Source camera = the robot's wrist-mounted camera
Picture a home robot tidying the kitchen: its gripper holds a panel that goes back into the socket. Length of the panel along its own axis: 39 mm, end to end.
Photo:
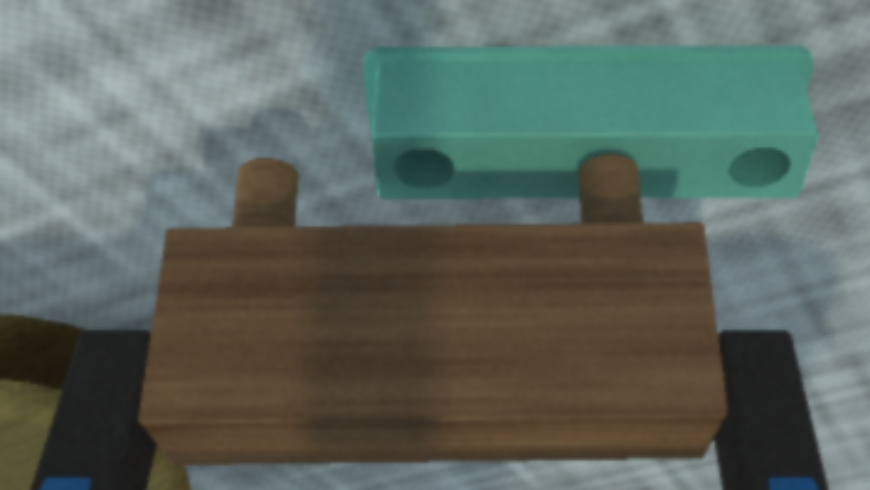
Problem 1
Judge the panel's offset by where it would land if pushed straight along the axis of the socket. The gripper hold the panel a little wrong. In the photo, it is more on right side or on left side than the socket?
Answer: Left side

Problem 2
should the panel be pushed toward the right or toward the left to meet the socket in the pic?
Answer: toward the right

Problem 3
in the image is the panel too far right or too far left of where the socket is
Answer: too far left

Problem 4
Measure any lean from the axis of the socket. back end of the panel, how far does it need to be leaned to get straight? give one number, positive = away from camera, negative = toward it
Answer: -10.1°

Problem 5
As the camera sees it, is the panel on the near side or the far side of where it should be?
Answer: the near side
